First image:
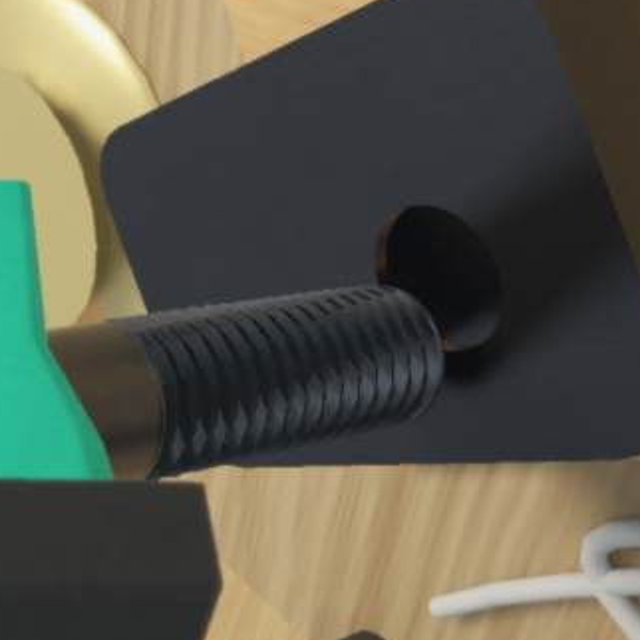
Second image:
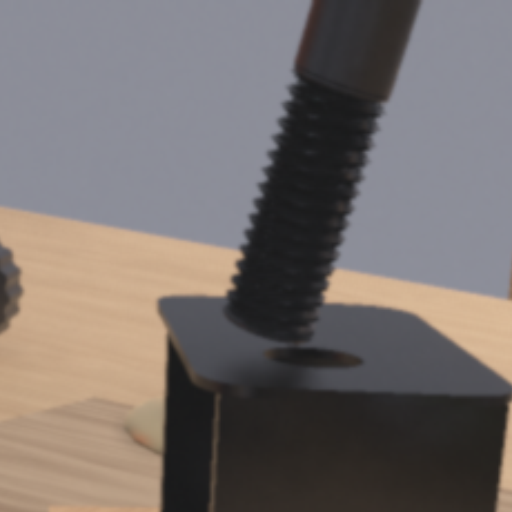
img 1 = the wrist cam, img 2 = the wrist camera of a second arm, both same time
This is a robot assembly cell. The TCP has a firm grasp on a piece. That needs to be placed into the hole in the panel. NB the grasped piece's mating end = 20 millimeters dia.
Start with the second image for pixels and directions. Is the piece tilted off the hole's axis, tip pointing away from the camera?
yes
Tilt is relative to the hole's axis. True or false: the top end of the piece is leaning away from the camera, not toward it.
False
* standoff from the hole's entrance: 4.2 mm
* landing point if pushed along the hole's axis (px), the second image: [265, 346]
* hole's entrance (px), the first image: [435, 278]
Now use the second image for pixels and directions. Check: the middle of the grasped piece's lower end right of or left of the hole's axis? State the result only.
left
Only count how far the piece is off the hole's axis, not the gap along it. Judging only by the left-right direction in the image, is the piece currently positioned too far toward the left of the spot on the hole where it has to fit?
Yes
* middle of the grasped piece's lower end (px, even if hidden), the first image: [385, 354]
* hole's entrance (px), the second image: [313, 357]
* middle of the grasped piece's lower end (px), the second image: [266, 325]
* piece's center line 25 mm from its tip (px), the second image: [303, 207]
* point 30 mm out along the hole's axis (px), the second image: [325, 203]
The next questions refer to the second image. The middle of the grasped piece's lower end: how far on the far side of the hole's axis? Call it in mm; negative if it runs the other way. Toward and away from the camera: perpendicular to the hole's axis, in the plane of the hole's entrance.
7.1
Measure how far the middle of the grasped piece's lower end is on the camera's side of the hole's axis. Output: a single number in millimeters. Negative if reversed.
-7.1
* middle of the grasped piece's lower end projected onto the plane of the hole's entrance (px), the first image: [407, 344]
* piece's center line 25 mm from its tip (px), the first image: [257, 377]
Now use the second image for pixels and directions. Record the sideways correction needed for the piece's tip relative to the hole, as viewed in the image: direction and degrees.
Right, 13°
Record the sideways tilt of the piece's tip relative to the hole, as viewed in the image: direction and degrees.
Left, 13°
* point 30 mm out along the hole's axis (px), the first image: [265, 353]
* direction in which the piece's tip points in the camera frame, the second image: [-0.33, 0.85, 0.41]
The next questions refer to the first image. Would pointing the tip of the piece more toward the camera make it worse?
No
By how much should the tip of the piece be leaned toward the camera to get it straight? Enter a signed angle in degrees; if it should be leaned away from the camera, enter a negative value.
10°
